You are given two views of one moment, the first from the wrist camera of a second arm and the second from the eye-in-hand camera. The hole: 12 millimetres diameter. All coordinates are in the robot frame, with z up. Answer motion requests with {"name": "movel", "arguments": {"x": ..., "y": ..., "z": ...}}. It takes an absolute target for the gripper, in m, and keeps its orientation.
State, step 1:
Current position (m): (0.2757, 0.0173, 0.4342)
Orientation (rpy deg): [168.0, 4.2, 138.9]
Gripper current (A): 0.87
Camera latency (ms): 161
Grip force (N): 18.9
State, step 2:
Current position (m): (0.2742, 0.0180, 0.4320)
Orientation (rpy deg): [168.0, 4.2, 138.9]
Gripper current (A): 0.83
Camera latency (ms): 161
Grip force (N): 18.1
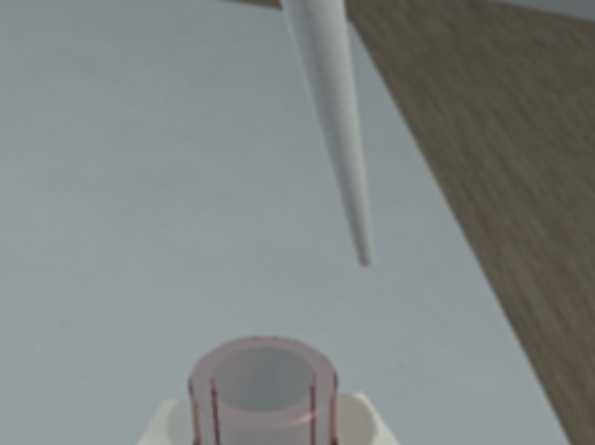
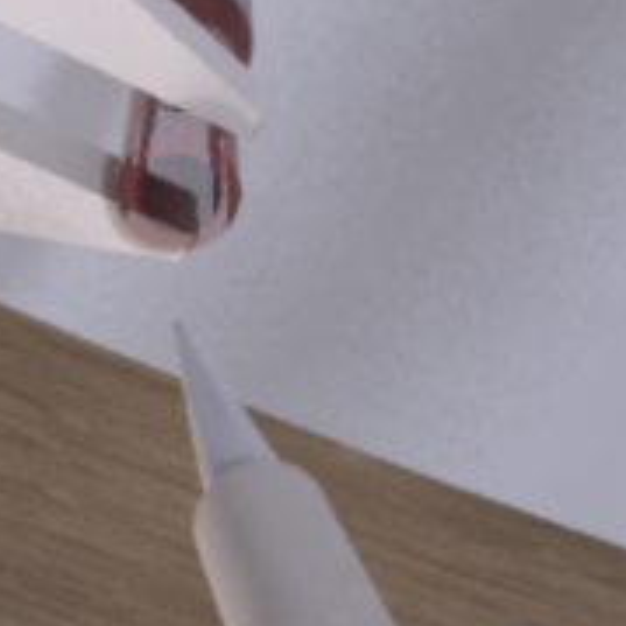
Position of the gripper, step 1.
(0.2757, 0.0173, 0.4342)
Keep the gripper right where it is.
{"name": "movel", "arguments": {"x": 0.2742, "y": 0.0180, "z": 0.4320}}
